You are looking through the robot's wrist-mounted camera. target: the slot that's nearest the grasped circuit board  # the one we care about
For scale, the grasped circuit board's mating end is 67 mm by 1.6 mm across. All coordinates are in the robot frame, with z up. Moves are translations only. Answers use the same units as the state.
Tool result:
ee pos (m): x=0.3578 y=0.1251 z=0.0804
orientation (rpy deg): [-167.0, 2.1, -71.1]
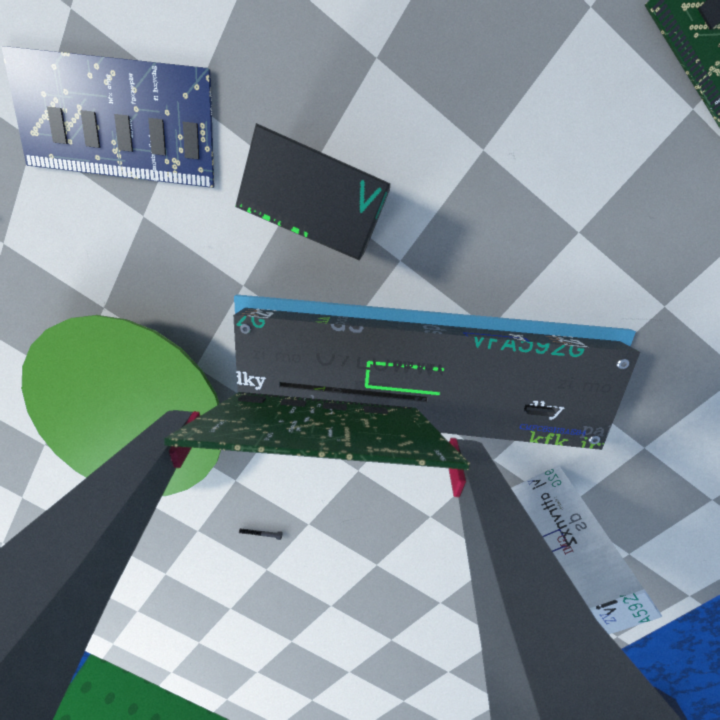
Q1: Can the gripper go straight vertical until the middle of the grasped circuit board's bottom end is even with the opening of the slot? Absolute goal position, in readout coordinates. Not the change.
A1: x=0.3578 y=0.1251 z=0.0534
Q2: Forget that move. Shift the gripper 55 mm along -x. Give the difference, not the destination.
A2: x=-0.0550 y=0.0000 z=0.0000
